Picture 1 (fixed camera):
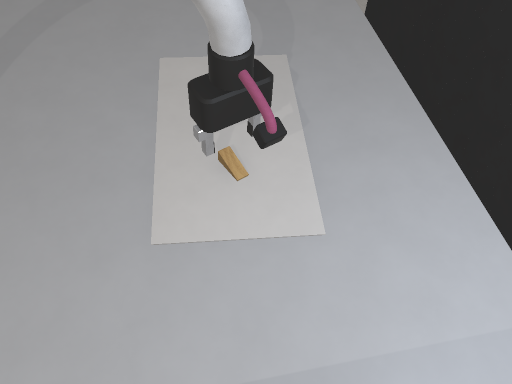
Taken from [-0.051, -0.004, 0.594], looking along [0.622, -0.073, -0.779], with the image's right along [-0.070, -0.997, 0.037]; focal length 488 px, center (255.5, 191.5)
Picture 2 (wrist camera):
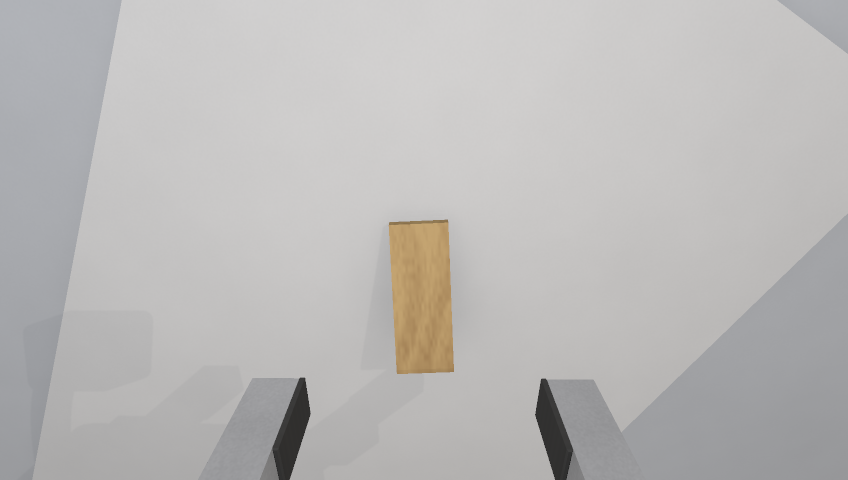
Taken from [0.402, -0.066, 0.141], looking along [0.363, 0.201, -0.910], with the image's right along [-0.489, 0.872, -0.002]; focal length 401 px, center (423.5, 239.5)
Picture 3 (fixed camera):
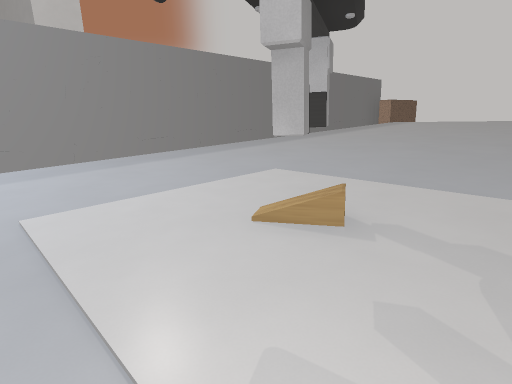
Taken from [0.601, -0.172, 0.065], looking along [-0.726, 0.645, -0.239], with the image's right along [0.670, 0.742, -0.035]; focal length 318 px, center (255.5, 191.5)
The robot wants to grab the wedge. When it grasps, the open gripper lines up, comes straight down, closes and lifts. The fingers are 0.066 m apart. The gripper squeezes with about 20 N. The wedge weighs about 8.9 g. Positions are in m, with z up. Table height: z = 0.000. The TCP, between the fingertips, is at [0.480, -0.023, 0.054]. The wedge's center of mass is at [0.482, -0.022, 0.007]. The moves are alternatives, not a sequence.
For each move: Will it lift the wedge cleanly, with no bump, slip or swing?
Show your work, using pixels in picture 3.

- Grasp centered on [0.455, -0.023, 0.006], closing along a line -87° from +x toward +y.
Open fingertips: [241, 213] and [305, 192]
Their height above the table: 0.006 m
Way in: clear.
The fingers overlap it by 0.003 m from their tips.
They meet a corner or a slope.
That's too steep for friction to hold.
Answer: No.

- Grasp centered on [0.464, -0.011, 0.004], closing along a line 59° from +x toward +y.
Open fingertips: [252, 207] and [344, 199]
Their height above the table: 0.004 m
Way in: clear.
The fingers overlap it by 0.007 m from their tips.
They meet a corner or a slope.
That's too steep for friction to hold.
Answer: No.

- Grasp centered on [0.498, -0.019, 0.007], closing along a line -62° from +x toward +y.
Open fingertips: [326, 231] and [339, 197]
Their height above the table: 0.007 m
Way in: clear.
The fingers overlap it by 0.014 m from their tips.
Width at the pads: 0.022 m
Once gripped, the pads press on it head-on.
Weight: about 8.9 g
Center of mass: [310, 207], 0.017 m horizontally from the middle of where it's gripped
The pads can hold that.
Answer: Yes.

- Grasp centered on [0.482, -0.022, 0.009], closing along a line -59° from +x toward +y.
Open fingertips: [301, 222] and [316, 192]
Their height above the table: 0.009 m
Way in: clear.
The fingers overlap it by 0.008 m from their tips.
Width at the pads: 0.021 m
Once gripped, the pads press on it head-on.
Weight: about 8.9 g
Center of mass: [310, 207], 0.000 m horizontally from the middle of where it's gripped
The pads can hold that.
Answer: Yes.

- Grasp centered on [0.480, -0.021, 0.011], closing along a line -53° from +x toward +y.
Open fingertips: [306, 216] and [310, 187]
Their height above the table: 0.011 m
Way in: clear.
The fingers overlap it by 0.005 m from their tips.
Width at the pads: 0.022 m
Once gripped, the pads press on it about 5° from head-on.
Weight: about 8.9 g
Center of mass: [310, 207], 0.001 m horizontally from the middle of where it's gripped
The pads can hold that.
Answer: Yes.
